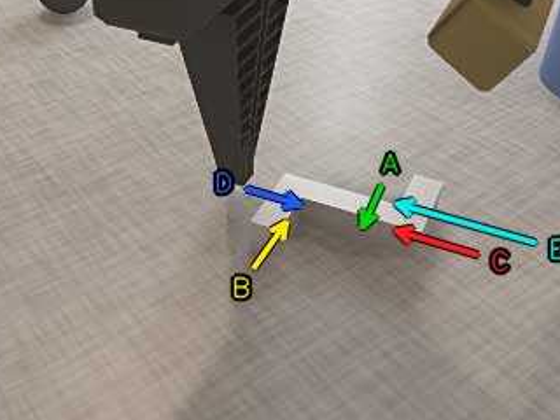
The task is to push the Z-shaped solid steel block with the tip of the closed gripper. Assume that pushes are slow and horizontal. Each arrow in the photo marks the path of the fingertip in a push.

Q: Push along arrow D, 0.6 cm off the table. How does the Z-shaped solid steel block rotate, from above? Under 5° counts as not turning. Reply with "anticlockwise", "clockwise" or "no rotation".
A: no rotation
